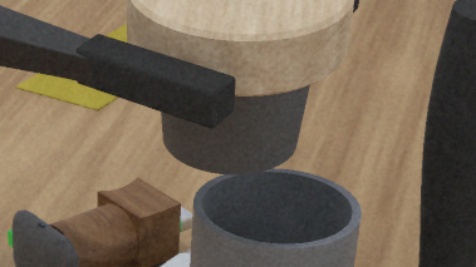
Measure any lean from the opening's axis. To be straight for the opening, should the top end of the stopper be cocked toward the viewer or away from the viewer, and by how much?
Away from the viewer, 5.7°
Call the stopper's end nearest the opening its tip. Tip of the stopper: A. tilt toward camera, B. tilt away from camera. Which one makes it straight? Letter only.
A
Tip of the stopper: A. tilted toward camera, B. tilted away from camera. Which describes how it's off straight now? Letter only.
B
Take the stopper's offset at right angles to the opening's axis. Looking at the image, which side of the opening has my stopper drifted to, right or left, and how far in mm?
Left, 11.6 mm
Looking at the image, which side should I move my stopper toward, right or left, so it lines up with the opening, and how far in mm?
Right, 11.6 mm
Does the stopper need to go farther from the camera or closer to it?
Closer to the camera, by 3.9 mm.
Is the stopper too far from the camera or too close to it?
Too far from the camera, by 3.9 mm.
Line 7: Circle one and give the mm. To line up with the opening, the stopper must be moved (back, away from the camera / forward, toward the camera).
Forward, toward the camera, 3.9 mm
